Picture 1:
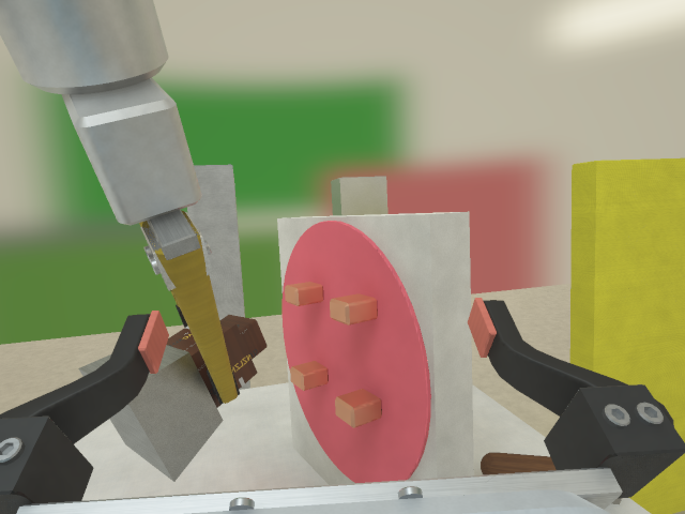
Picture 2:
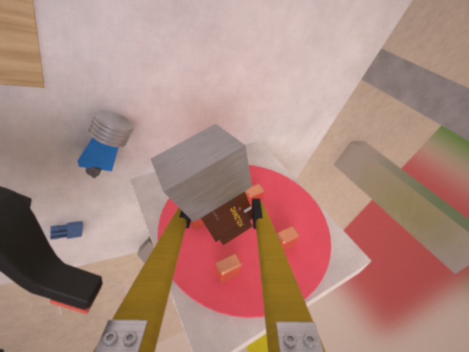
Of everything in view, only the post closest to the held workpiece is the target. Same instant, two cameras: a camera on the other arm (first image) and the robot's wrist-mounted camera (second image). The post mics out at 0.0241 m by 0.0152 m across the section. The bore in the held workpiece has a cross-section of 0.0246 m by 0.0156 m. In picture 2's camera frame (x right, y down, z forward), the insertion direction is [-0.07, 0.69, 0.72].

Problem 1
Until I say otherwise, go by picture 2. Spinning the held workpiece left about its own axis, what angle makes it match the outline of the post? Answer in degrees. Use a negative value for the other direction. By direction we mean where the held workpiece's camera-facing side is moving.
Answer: -2

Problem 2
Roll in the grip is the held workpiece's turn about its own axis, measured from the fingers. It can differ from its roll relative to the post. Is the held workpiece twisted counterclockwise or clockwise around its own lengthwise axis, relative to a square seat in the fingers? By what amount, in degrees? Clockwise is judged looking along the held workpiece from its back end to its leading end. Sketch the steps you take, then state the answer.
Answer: Across its leading end, its midline runs from (218, 238) to (247, 219)
Square in the fingers, that would run from (217, 232) to (249, 225)
So it's rolled about 26° counterclockwise
So: Counterclockwise, 26 degrees

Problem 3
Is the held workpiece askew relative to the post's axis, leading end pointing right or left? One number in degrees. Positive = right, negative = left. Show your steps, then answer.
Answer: Leading end at (233, 228)
50 mm back along its center line: (210, 184)
If it were straight, that would be at (238, 190)
The difference has a component of 29.6 px left
At about 1.41 px/mm, that's 29.6 / 1.41 = 21.0 mm
Its back end leans asin(21.0 / 50) = 25° that way, so its leading end points right
So: +25

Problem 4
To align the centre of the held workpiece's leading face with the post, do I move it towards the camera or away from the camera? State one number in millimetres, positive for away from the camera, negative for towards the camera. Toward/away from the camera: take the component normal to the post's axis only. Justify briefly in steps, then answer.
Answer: Picture 2: leading end at (233, 228), post at (229, 262)
Picture 1: leading end at (247, 330), post at (337, 312)
Let g be the gap along the axis, d the offset away from picture 2's camera, and s the offset to the right in picture 2
s ≈ -0.1 mm
In picture 2 it looks 26.8 mm out along the axis: 0.42 g + 0.91 d = 26.8
In picture 1 it looks 54.9 mm out along the axis: 0.87 g + 0.39 d + 0.31 s = 54.9
Solving: g = 63.0 mm, d = 0.4 mm
So: -0.4

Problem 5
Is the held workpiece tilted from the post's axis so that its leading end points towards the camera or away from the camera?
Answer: Towards

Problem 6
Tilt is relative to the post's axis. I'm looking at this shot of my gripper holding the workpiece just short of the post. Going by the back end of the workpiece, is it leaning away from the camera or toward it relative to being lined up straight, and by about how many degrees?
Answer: Away from the camera, 7°
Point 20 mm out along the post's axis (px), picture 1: (311, 317)
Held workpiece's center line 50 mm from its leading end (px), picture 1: (175, 384)
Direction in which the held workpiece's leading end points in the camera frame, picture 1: [0.60, -0.44, 0.67]
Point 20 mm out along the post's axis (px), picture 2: (230, 253)
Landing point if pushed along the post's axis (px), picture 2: (228, 262)
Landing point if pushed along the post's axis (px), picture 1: (337, 312)

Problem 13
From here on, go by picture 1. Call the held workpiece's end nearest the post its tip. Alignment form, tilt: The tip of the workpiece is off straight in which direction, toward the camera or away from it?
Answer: The tip is off straight by 11° away from the camera.

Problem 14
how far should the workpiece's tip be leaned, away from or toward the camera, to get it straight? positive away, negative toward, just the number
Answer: -11°
